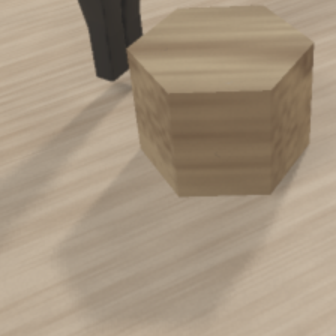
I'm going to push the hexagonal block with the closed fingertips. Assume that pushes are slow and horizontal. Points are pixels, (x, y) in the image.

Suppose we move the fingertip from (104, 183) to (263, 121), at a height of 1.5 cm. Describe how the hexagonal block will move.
It slides, and turns counterclockwise by about 50° (seen from above).

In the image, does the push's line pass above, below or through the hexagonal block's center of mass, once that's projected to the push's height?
Below it

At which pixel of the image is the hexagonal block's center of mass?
(222, 98)

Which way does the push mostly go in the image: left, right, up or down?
right
